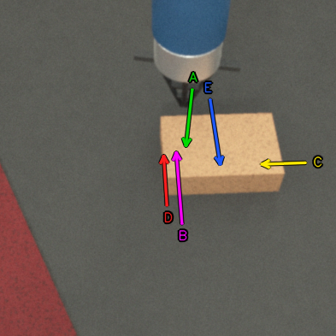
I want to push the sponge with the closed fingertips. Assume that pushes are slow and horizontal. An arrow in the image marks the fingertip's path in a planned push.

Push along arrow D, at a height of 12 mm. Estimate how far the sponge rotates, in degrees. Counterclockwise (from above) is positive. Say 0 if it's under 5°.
-25
